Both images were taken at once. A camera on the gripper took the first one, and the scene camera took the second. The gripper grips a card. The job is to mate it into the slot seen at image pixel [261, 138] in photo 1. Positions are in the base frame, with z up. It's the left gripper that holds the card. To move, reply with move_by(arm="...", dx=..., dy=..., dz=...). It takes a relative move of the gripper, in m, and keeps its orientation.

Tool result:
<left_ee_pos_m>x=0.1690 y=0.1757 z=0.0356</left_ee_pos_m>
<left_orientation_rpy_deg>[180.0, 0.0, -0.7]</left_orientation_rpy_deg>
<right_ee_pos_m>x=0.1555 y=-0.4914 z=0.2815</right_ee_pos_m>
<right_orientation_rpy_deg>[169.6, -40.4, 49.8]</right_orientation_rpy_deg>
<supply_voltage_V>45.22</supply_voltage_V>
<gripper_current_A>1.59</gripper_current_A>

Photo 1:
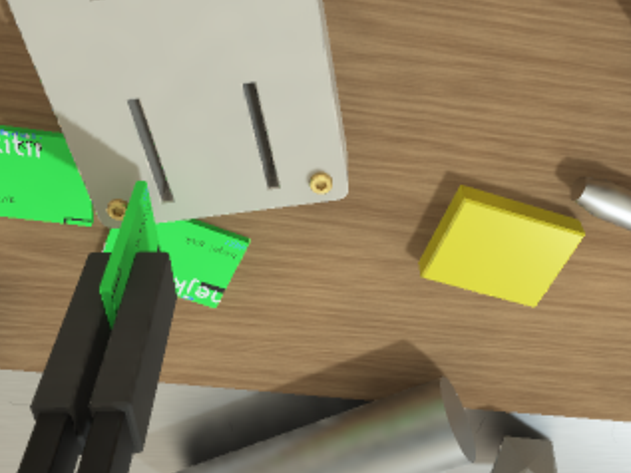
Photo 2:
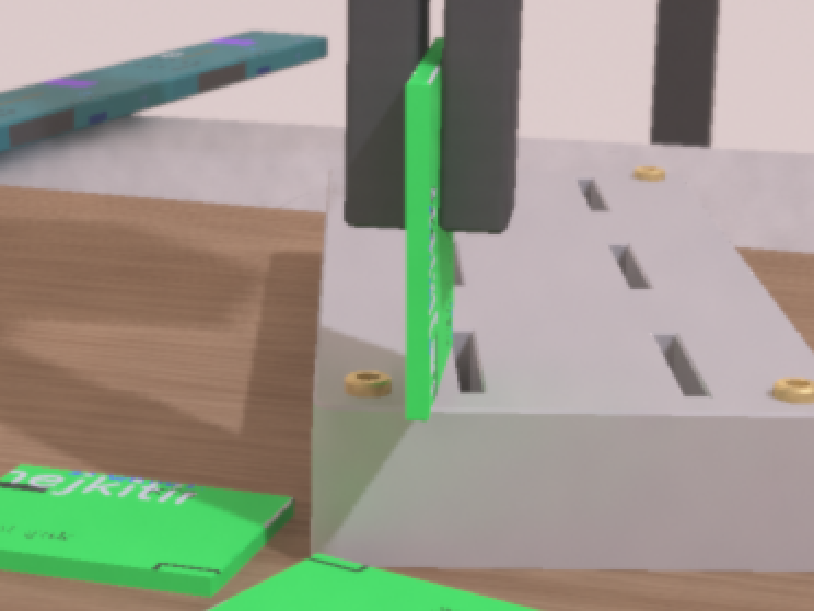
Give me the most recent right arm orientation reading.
[169.6, -40.4, 49.8]

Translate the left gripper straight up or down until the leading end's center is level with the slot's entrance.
move_by(arm="left", dx=0.0000, dy=0.0000, dz=-0.0024)

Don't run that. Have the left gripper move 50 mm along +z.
move_by(arm="left", dx=0.0000, dy=0.0000, dz=0.0500)
